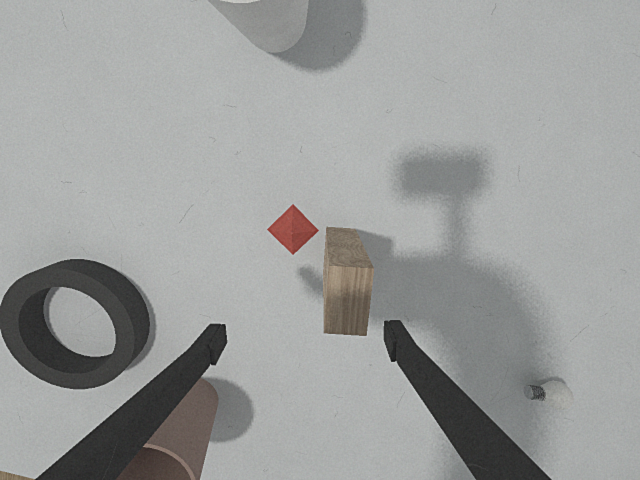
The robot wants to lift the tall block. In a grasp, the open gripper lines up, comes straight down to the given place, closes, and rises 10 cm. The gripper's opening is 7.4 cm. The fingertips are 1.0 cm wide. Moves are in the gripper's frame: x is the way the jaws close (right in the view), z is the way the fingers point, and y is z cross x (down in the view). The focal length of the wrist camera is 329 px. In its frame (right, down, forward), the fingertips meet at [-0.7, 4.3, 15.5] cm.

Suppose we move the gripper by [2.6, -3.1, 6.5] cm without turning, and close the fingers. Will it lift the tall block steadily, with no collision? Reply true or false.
false

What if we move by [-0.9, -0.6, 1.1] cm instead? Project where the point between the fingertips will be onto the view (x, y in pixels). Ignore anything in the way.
[287, 309]

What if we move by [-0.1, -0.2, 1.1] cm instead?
[303, 316]

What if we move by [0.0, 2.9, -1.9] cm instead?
[305, 413]

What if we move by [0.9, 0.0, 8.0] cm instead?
[323, 273]

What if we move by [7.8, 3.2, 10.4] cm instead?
[410, 299]

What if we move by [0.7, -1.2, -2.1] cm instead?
[318, 331]

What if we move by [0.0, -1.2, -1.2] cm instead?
[302, 320]
